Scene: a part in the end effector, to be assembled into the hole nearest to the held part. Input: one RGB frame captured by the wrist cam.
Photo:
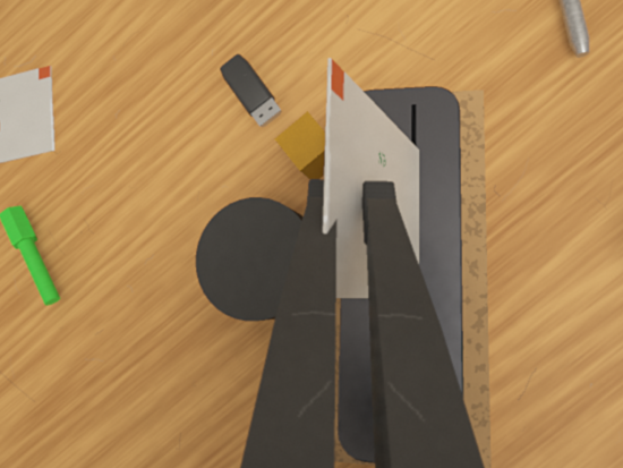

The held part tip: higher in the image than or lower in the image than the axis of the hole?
lower
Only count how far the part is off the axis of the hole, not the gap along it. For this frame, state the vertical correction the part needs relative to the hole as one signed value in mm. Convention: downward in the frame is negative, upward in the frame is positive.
+18.7 mm
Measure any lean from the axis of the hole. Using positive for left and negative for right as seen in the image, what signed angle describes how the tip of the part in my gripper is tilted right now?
-10°
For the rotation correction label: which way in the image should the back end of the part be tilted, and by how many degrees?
Right, 10°
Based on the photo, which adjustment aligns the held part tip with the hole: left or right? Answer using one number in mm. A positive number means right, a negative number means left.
-1.2
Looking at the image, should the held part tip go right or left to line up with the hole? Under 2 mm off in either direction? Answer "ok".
ok
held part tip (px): (417, 223)
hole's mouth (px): (413, 174)
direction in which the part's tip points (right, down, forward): [0.40, 0.16, 0.90]
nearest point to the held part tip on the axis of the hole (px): (412, 172)
